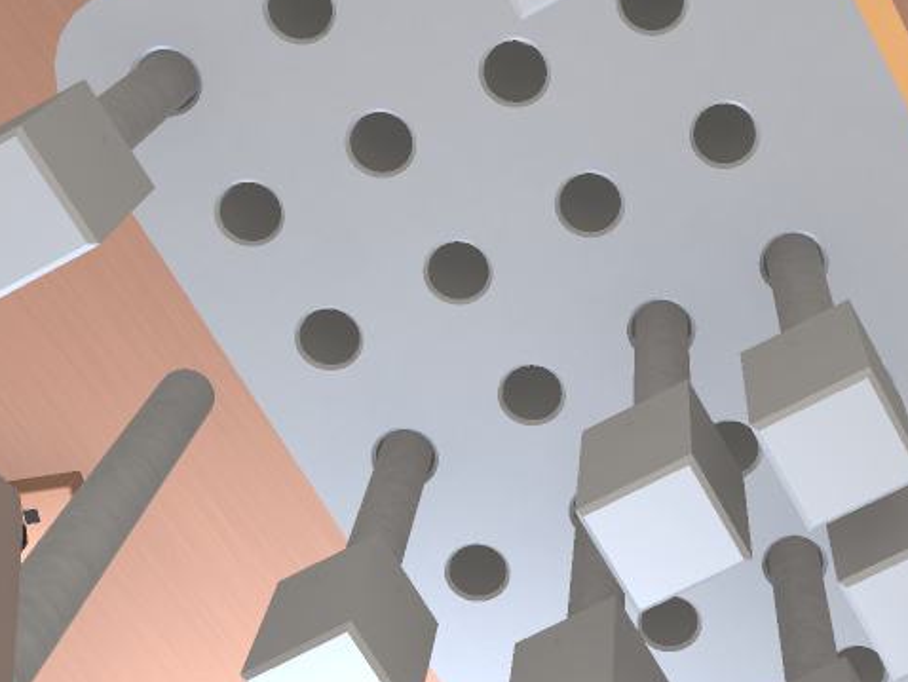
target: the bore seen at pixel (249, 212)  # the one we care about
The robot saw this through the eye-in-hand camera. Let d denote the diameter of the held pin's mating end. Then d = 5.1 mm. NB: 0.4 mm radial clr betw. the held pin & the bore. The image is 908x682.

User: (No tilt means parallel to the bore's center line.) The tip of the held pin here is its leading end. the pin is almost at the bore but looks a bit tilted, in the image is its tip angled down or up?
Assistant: its tip is angled down.
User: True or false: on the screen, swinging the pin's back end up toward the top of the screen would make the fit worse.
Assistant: True
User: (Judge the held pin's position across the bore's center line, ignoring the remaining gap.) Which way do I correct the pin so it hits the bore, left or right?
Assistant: right
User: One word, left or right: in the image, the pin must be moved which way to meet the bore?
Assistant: right
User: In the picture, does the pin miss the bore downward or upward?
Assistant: It misses downward in the picture.
